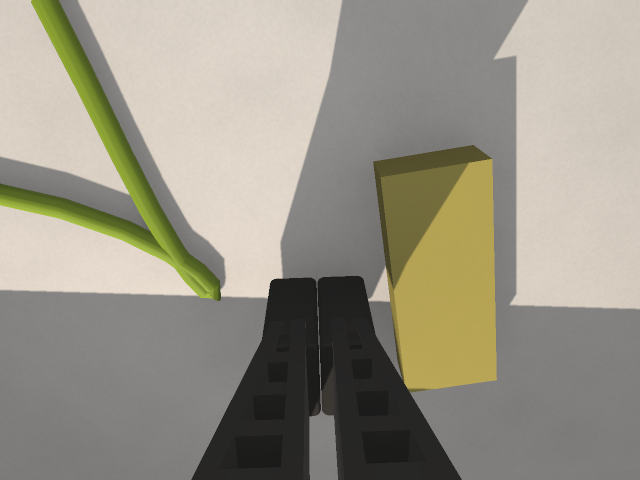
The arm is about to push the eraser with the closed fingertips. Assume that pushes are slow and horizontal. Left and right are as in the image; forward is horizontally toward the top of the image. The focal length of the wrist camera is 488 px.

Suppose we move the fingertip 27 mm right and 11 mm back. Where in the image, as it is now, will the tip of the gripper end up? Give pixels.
(423, 345)

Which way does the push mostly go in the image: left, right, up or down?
right

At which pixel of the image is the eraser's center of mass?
(437, 275)

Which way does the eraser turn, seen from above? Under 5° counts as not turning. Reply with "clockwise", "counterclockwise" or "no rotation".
counterclockwise
